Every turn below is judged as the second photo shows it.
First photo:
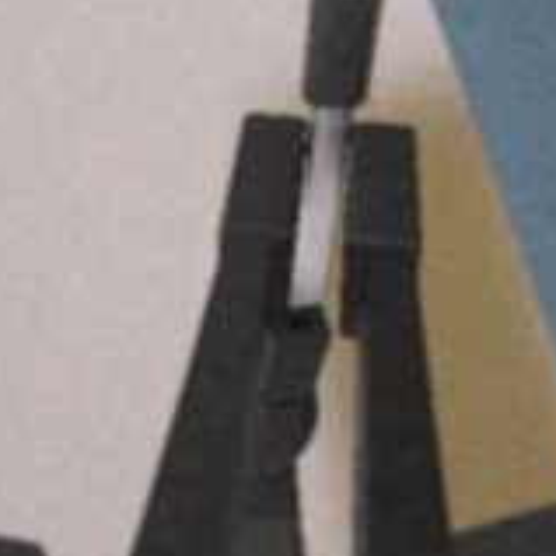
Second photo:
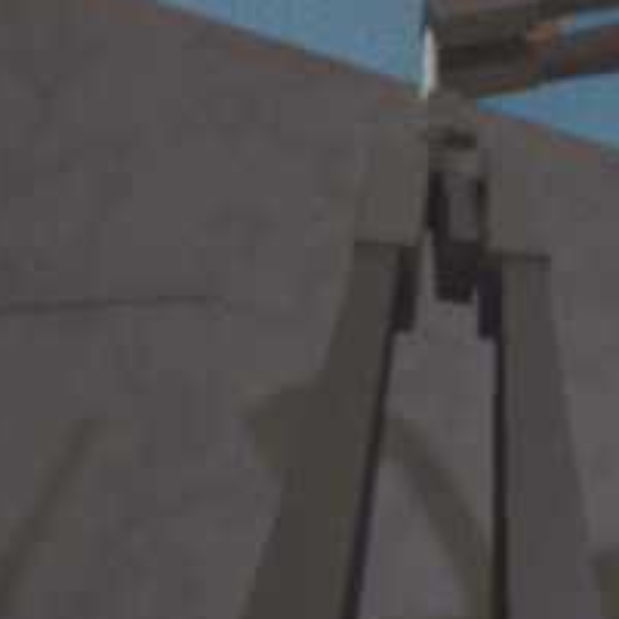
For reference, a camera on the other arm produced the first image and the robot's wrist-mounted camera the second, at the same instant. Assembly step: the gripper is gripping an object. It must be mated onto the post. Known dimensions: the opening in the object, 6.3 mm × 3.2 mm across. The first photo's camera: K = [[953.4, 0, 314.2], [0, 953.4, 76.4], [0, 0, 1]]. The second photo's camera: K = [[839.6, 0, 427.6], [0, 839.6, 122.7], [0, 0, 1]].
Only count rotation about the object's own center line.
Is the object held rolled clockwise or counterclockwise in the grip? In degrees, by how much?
Clockwise, 9 degrees
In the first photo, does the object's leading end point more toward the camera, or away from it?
Toward
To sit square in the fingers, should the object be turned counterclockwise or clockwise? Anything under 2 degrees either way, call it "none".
Counterclockwise
